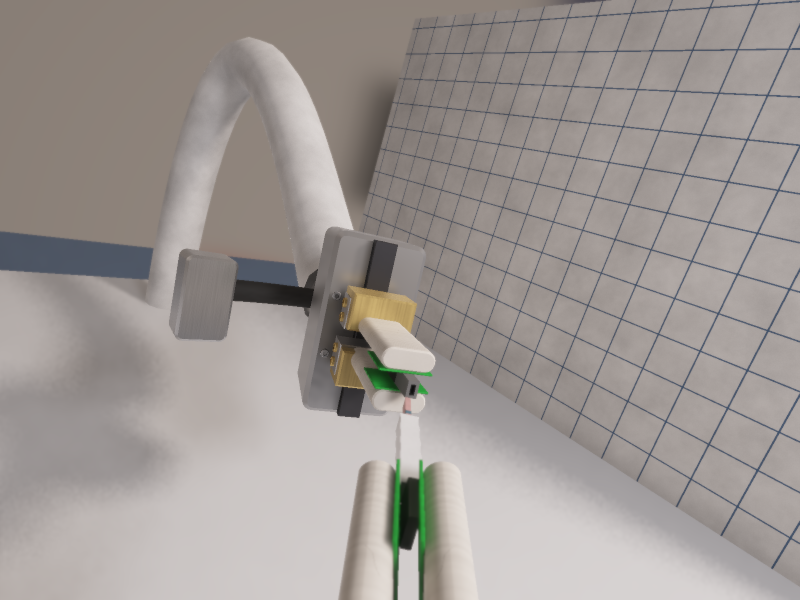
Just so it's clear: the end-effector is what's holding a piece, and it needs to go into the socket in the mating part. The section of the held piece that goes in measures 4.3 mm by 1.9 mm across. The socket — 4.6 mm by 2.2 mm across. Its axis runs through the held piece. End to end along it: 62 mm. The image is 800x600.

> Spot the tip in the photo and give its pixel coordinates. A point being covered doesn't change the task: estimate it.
(406, 402)
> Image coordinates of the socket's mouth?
(412, 390)
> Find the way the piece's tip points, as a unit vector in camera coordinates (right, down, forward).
[0.00, -0.25, 0.97]
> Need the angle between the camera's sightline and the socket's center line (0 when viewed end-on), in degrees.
29°
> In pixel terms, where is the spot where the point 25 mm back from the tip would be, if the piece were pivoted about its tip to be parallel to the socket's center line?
(430, 437)
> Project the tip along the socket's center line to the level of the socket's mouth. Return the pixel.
(393, 383)
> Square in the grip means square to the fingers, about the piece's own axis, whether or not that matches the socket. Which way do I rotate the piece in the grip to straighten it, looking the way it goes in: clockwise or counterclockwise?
counterclockwise
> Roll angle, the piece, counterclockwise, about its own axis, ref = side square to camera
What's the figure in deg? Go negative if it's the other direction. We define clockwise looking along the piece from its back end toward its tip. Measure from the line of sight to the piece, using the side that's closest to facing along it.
-16
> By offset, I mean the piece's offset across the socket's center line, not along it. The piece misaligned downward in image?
No
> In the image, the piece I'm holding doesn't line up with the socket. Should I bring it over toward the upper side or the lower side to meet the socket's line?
lower
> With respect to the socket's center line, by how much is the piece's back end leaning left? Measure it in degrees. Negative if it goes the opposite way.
+16
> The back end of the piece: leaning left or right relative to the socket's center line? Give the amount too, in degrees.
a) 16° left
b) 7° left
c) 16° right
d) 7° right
a
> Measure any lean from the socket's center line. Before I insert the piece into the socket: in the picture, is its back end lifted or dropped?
Dropped
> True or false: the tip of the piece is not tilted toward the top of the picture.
False
